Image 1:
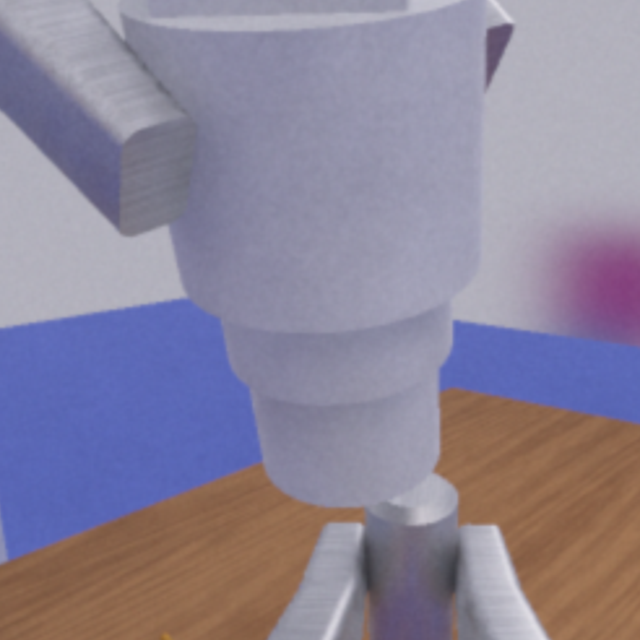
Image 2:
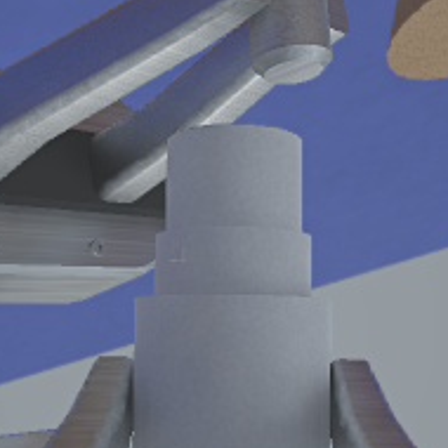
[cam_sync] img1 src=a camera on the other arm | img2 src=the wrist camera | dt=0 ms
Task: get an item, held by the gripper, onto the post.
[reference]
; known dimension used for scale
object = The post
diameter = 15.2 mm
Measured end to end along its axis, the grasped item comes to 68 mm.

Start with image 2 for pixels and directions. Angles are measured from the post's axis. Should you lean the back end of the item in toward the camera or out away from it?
toward
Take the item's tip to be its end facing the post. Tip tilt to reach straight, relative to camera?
2.5° away from the camera.
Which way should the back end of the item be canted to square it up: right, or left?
It should be canted right.
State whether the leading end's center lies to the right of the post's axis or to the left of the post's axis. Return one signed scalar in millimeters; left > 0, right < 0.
12.2
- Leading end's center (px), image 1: (352, 451)
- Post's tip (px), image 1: (411, 487)
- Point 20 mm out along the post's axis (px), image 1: (411, 374)
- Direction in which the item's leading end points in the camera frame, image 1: [0.04, 0.76, 0.64]
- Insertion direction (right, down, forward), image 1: [0.00, 0.83, 0.56]
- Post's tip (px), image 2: (293, 72)
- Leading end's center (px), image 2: (234, 141)
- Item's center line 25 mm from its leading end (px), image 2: (232, 274)
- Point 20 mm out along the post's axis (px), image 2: (304, 176)
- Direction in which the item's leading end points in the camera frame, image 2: [0.01, -1.00, 0.01]
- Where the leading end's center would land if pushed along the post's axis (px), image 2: (228, 79)
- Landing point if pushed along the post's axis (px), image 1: (354, 518)
